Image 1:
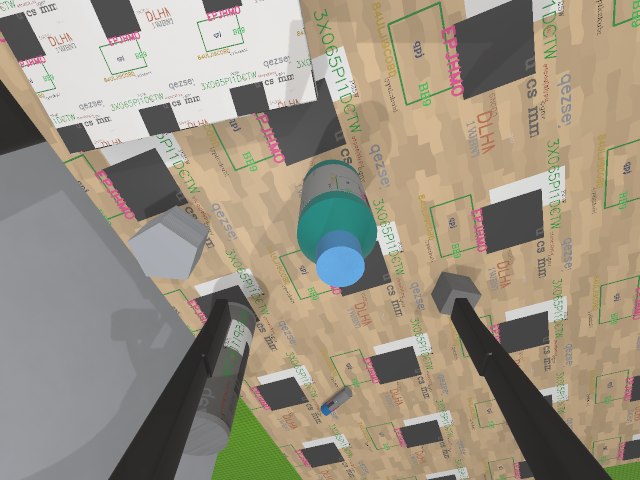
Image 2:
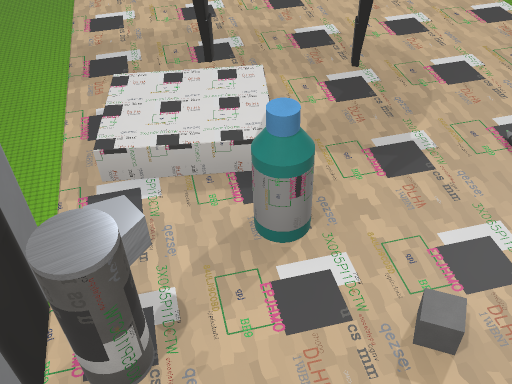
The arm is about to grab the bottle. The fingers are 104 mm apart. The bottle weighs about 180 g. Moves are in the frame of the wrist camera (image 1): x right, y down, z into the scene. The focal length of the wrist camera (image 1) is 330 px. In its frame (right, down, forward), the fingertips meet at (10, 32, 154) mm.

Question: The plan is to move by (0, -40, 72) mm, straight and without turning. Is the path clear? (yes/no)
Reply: yes

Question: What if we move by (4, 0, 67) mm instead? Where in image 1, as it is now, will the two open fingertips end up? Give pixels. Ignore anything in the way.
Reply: (263, 288) and (418, 287)

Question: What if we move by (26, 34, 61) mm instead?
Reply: (294, 341) and (454, 340)

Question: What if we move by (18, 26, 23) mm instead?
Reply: (274, 348) and (468, 347)

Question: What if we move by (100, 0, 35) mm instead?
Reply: (420, 296) and (601, 295)

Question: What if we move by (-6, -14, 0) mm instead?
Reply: (217, 279) and (439, 278)

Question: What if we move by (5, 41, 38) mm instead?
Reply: (255, 366) and (434, 365)

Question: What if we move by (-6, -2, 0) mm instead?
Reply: (217, 304) and (439, 303)
